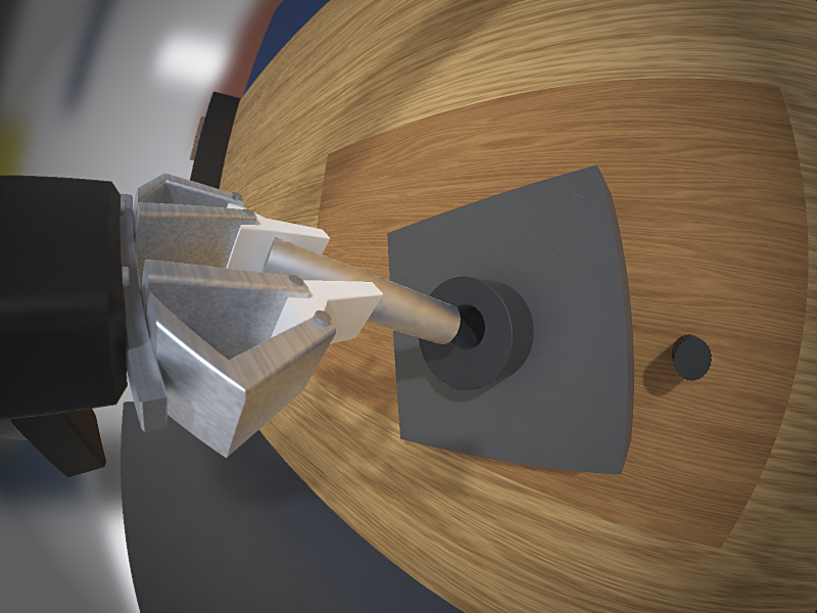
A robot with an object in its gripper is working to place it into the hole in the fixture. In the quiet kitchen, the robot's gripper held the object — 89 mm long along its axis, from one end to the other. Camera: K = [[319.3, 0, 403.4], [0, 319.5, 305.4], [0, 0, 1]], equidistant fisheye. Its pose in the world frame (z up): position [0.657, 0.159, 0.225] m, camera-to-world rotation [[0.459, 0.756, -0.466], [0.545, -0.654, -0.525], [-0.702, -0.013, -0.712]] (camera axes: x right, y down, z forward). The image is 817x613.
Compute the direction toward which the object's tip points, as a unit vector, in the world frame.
[0.36, 0.00, -0.93]

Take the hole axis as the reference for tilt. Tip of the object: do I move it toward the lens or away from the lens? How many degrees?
Away from the lens, 13°

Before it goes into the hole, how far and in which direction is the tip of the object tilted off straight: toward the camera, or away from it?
13° toward the camera

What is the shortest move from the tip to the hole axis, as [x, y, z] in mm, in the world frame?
[2.2, -0.2, 0.0]

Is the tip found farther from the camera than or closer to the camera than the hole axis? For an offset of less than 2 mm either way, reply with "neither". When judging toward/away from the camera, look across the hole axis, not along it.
neither

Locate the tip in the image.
(446, 324)

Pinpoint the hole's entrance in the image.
(465, 327)

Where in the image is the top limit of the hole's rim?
(463, 304)

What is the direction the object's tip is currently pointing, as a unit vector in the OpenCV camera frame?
[0.82, 0.29, 0.50]

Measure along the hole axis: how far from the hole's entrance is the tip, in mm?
15.2 mm

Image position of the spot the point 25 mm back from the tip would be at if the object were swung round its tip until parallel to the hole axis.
(411, 326)

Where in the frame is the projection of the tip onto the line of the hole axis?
(448, 328)

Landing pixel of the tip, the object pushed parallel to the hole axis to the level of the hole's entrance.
(463, 323)
